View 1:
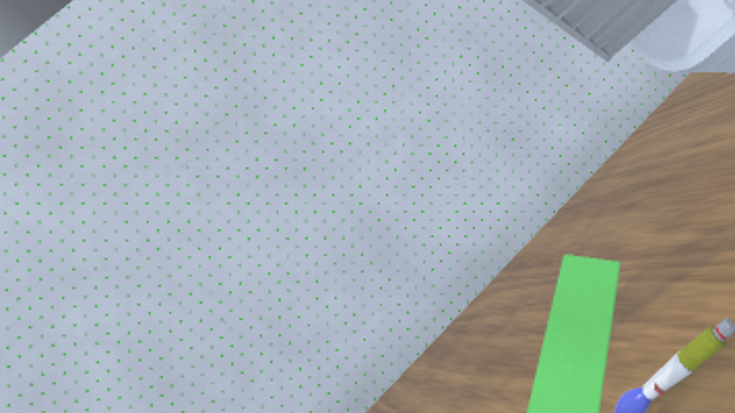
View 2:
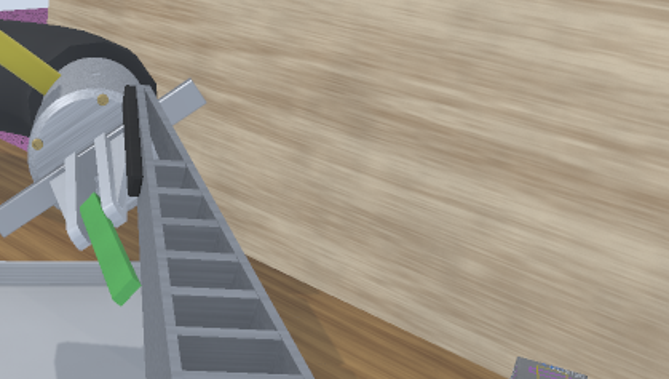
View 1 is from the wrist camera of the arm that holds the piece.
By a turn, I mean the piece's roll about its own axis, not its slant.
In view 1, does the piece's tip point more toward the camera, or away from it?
away
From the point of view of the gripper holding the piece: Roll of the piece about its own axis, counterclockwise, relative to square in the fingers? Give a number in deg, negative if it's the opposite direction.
-12
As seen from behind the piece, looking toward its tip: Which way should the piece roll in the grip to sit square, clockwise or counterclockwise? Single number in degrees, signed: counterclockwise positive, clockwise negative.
+12
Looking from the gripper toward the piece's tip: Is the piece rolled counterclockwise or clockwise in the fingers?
clockwise
